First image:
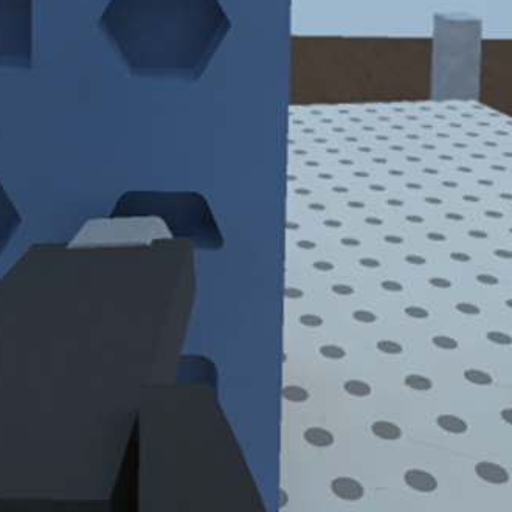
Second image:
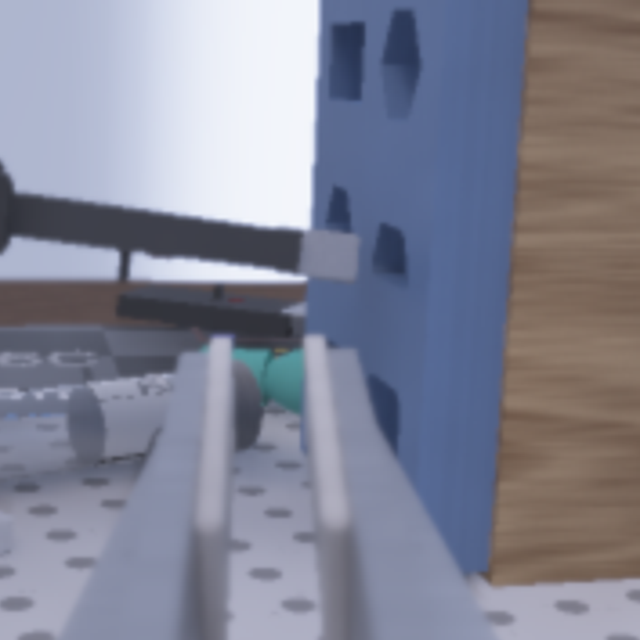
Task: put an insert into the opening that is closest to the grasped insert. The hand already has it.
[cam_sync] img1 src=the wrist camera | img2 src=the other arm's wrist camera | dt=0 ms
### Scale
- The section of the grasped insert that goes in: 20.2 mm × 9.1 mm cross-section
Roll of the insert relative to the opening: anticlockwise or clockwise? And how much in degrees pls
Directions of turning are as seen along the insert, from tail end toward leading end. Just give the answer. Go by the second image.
6° anticlockwise
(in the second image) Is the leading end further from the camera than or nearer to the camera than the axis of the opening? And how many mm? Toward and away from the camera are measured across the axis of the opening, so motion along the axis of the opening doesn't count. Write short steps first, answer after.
The second image: leading end at (351, 258), opening at (390, 254)
The first image: leading end at (126, 243), opening at (161, 220)
Let g be the gap along the axis, d the offset away from the second image's camera, and s the offset downward in the second image
s ≈ 0.7 mm
In the second image it looks 7.3 mm out along the axis: 0.95 g + 0.32 d = 7.3
In the first image it looks -6.2 mm across the axis (right is positive): -1.0 d + 0.09 s = -6.2
Solving: g = 5.6 mm, d = 6.3 mm
Final answer: 6.3 mm further
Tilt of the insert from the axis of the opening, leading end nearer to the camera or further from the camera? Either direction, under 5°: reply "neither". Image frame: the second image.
nearer
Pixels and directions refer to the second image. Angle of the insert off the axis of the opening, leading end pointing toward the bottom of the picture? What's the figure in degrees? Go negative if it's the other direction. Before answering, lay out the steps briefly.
Leading end at (351, 258)
50 mm back along its center line: (87, 222)
If it were straight, that would be at (86, 257)
The difference has a component of 35.4 px toward the top of the picture
At about 5.43 px/mm, that's 35.4 / 5.43 = 6.5 mm
Its tail end leans asin(6.5 / 50) = 7° that way, so its leading end points toward the bottom of the picture
Final answer: 7
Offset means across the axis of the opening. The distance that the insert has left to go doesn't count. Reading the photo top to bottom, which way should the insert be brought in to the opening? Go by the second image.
Toward the top
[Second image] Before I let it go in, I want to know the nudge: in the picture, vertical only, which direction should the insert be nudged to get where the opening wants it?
Up
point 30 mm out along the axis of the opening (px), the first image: (166, 307)
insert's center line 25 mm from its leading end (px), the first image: (94, 300)
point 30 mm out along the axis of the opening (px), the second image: (232, 254)
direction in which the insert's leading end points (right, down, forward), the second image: [0.99, 0.13, 0.11]
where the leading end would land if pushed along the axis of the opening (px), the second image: (379, 258)
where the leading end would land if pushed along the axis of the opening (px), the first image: (126, 229)
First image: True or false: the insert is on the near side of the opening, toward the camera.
False
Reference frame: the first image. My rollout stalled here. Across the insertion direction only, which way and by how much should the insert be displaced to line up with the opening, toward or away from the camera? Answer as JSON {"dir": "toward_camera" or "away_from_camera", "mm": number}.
{"dir": "toward_camera", "mm": 1.6}
